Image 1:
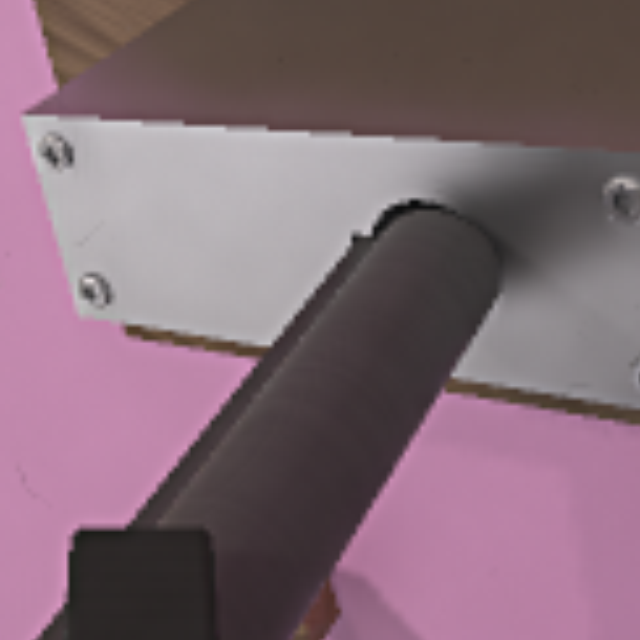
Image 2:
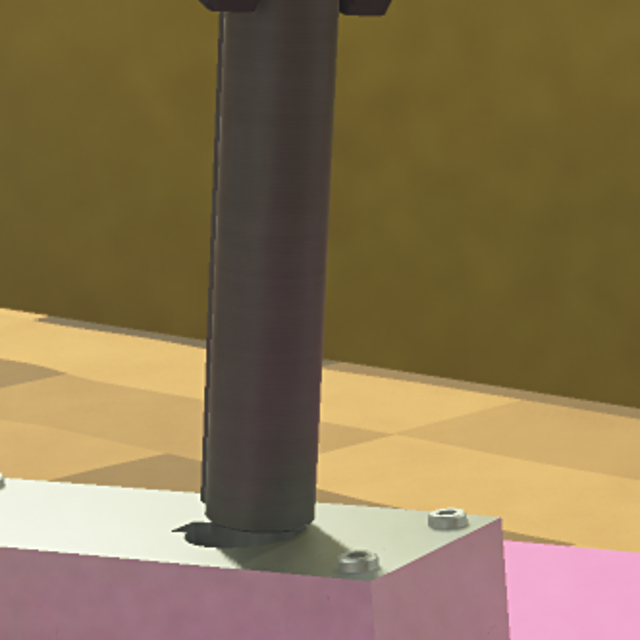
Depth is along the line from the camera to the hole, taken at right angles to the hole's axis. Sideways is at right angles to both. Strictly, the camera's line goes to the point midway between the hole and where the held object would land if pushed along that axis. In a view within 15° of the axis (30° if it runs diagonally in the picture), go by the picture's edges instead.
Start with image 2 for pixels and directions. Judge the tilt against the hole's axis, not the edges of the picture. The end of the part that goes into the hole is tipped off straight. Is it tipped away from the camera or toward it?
away

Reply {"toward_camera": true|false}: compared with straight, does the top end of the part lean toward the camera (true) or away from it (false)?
{"toward_camera": true}

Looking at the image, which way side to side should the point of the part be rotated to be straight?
Right

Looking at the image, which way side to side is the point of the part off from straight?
Left

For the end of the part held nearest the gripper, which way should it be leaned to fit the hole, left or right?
left

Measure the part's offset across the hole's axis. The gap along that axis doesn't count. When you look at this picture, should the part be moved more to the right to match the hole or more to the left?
left

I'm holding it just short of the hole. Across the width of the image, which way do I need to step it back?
To the left.

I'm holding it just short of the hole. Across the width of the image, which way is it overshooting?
To the right.
